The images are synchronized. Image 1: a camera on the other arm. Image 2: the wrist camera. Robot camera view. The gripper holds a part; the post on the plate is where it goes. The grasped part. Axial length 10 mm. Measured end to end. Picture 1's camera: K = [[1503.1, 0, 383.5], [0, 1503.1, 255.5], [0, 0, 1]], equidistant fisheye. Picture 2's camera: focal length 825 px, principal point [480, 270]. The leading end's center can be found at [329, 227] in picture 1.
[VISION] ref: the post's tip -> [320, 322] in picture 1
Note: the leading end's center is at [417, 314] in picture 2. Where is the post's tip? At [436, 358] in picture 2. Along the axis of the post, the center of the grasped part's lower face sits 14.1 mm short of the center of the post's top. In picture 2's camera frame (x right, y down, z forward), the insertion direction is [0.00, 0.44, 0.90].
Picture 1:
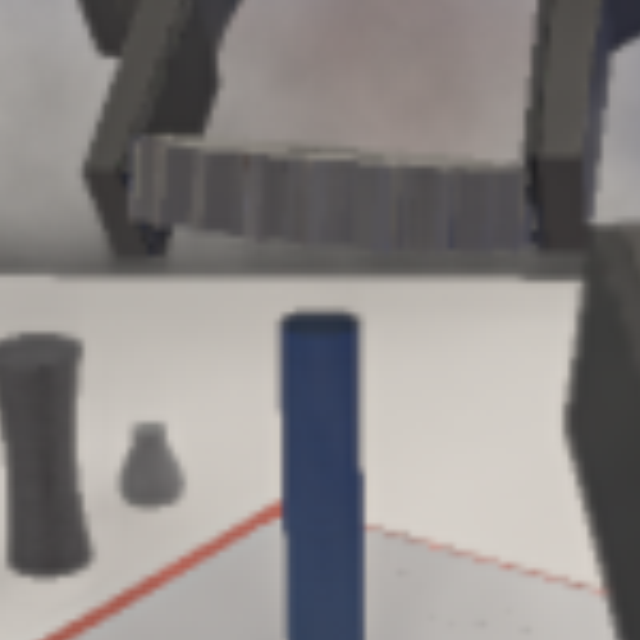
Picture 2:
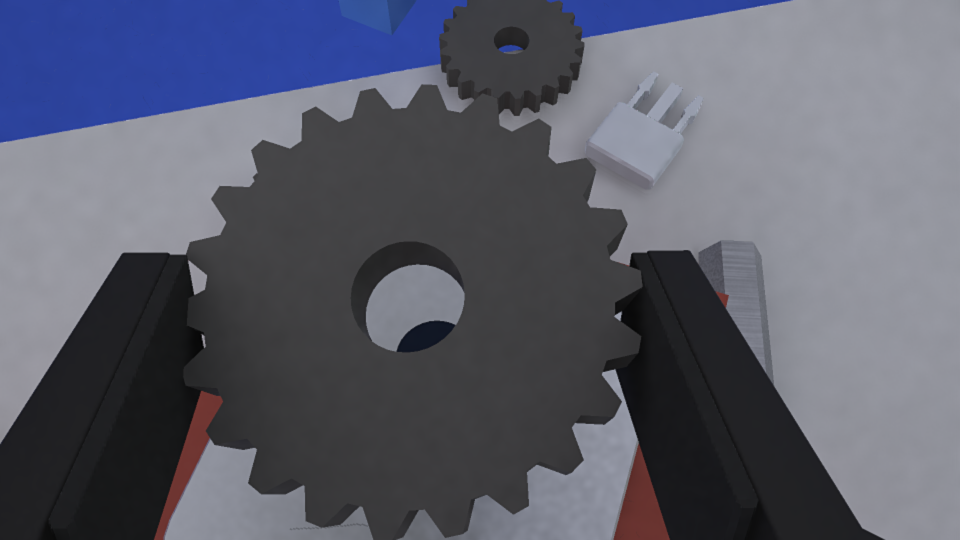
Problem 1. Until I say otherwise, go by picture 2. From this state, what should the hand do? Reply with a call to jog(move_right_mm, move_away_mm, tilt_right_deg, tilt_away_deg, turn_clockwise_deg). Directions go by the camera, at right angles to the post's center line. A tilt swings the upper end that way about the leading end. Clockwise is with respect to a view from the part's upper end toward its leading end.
jog(1.6, -1.2, 4, 10, 0)
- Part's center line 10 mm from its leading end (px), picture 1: [335, 154]
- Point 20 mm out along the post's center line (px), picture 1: [318, 183]
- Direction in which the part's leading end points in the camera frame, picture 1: [-0.08, 0.99, 0.10]
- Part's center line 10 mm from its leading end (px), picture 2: [407, 296]
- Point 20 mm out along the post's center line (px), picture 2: [427, 302]
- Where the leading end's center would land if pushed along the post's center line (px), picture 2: [424, 352]
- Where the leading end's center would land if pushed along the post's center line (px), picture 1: [330, 325]
